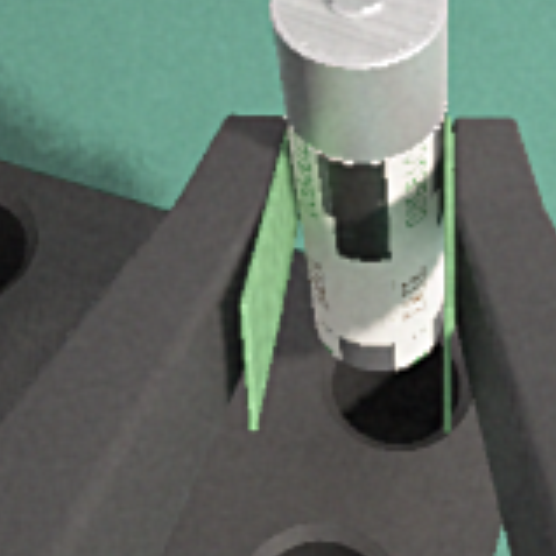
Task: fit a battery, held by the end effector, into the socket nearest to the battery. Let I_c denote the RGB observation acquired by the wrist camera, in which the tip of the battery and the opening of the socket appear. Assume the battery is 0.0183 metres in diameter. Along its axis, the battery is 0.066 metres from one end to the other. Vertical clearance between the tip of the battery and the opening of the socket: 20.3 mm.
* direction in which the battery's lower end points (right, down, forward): [-0.02, 0.61, 0.79]

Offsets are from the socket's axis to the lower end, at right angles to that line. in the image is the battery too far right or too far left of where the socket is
too far left

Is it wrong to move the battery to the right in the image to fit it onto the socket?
No

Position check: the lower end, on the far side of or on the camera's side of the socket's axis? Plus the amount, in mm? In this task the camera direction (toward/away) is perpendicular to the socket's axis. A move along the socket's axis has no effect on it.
0.7 mm to the camera's side

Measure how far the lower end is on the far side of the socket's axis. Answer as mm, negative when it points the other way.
-0.7
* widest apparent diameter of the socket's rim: 130 px
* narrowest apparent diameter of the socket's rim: 117 px
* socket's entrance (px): (397, 377)
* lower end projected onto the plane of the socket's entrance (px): (371, 378)

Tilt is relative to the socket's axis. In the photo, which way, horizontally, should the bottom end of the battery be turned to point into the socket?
Left

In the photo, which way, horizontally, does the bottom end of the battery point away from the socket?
Right
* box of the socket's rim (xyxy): [332, 320, 461, 438]
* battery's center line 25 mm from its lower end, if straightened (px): (393, 218)
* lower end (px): (379, 314)
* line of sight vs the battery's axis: 29.7 degrees
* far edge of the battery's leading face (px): (388, 260)
